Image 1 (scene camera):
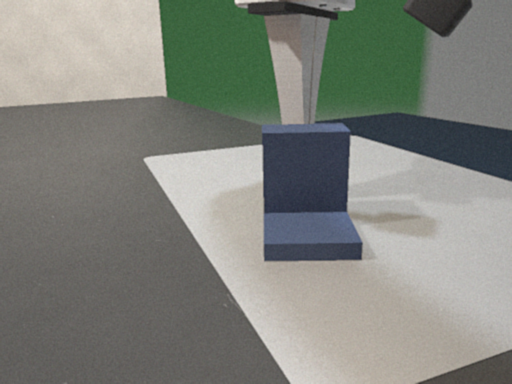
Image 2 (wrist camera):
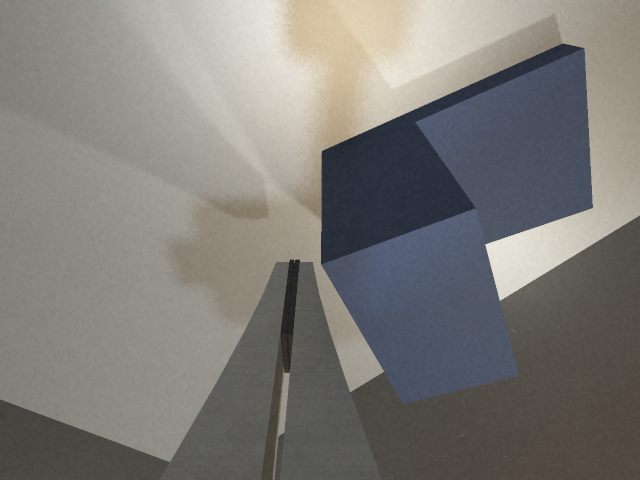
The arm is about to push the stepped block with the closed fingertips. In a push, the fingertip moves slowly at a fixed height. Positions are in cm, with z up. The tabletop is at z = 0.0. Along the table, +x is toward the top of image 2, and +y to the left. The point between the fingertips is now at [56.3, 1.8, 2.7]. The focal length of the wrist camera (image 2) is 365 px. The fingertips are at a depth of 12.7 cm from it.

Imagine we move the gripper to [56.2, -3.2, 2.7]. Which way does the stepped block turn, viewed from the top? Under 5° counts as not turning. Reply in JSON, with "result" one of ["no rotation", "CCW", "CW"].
{"result": "CCW"}

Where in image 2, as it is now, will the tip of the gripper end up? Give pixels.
[439, 279]

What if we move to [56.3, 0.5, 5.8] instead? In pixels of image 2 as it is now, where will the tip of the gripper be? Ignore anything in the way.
[332, 348]
